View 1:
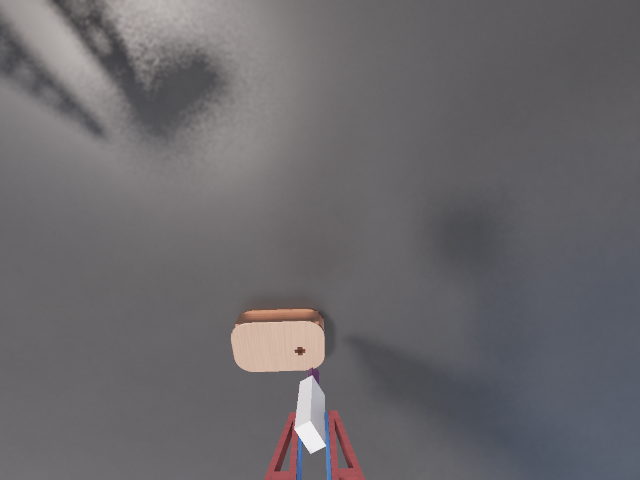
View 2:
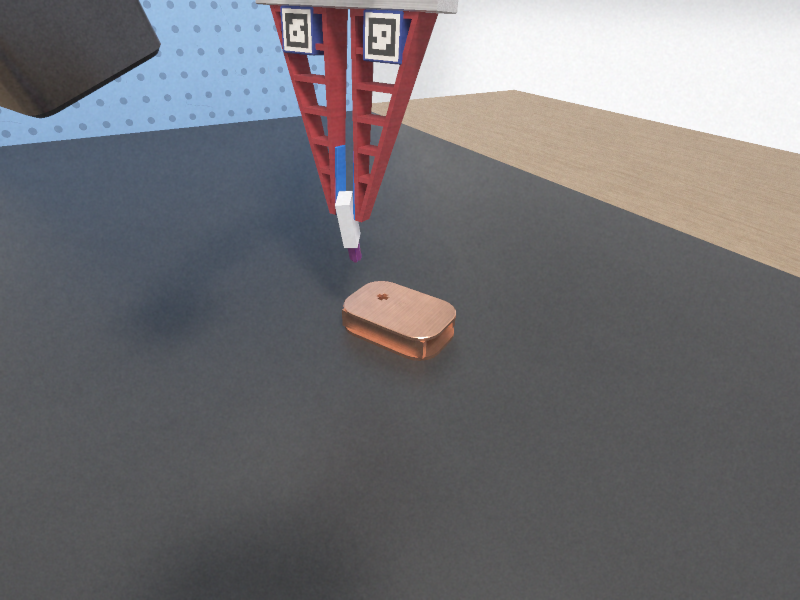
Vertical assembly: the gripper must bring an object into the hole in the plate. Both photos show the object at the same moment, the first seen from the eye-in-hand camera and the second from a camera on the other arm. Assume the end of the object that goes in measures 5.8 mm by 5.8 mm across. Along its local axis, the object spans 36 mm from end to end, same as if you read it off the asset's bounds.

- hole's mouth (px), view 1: [300, 351]
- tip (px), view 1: [313, 371]
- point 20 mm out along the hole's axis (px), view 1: [298, 380]
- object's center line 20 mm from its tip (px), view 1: [311, 401]
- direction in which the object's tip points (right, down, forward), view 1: [0.00, -0.11, 0.99]
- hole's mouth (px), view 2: [382, 296]
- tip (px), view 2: [356, 259]
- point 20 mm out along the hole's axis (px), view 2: [382, 264]
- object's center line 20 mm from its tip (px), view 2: [349, 227]
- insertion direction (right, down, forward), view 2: [-0.02, 0.84, 0.54]
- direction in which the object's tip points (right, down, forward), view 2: [0.09, 0.71, 0.70]
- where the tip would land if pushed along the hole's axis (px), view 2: [357, 301]
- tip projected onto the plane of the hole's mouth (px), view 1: [313, 336]

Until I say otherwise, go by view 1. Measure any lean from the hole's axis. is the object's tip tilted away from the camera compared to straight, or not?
yes

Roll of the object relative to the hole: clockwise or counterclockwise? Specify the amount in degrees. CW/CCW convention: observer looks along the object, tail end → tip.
Hard to tell from this view: somewhere between 22° counterclockwise and 52° counterclockwise. A closer look or another angle would help.

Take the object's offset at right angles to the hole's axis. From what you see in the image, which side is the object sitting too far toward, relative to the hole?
The right

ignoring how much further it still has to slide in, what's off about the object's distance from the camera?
it's too close

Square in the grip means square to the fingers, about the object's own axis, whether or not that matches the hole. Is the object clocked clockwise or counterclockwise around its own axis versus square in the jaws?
counterclockwise

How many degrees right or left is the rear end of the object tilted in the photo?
2° left.

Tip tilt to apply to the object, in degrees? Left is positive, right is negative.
+2°
